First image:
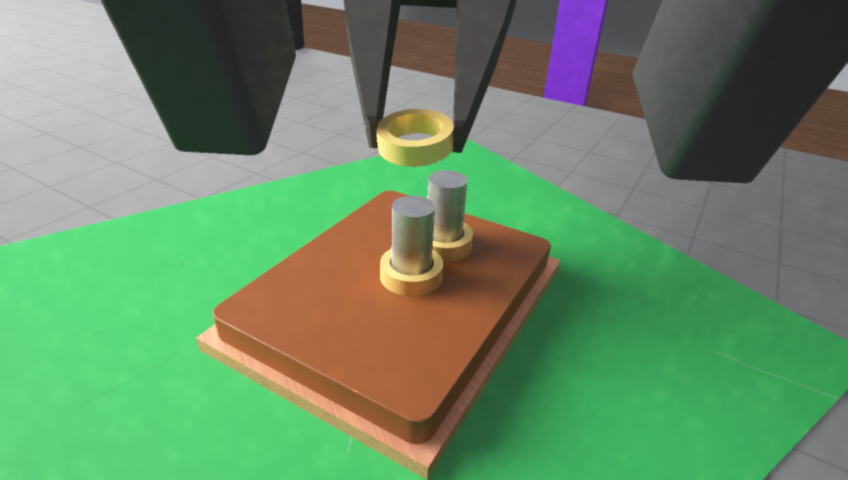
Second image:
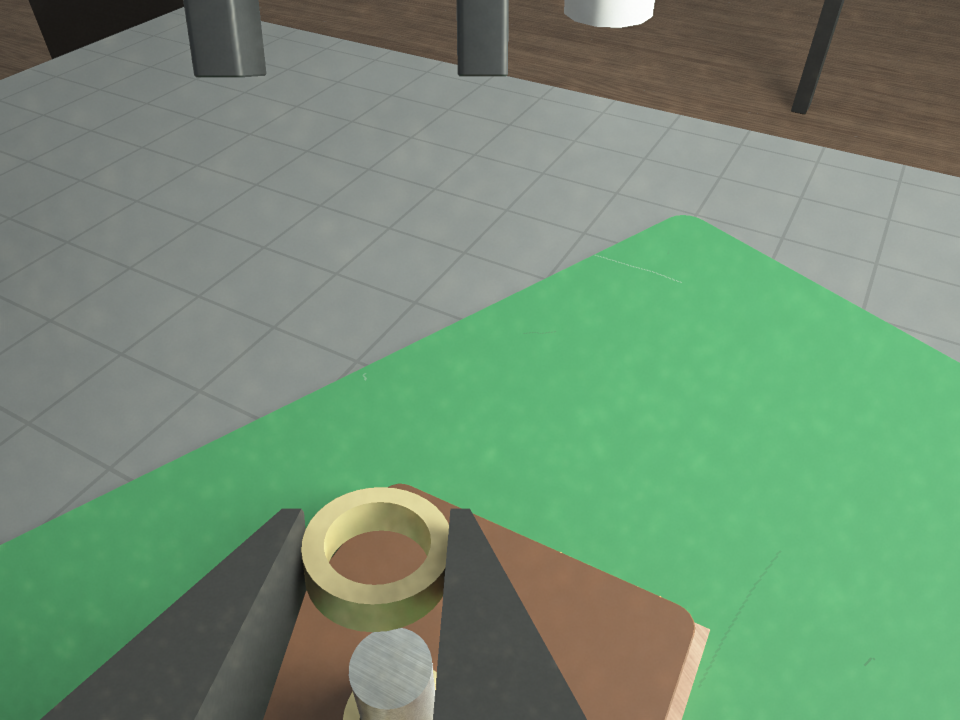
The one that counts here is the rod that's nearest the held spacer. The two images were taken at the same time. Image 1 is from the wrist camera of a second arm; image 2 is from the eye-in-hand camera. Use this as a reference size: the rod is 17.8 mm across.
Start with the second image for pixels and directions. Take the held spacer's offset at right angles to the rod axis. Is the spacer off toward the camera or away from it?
away
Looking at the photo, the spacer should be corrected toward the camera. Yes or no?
Yes
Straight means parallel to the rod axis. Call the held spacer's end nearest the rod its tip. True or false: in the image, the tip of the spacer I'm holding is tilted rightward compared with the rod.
False
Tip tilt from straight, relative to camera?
6.8° toward the camera.
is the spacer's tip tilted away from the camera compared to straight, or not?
no
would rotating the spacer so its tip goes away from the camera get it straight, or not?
yes
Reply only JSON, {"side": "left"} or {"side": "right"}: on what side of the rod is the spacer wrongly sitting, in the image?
{"side": "right"}
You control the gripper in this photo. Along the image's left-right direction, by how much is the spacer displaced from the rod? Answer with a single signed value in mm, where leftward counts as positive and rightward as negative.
-1.2 mm
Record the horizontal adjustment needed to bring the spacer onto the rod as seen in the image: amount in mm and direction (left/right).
1.2 mm left
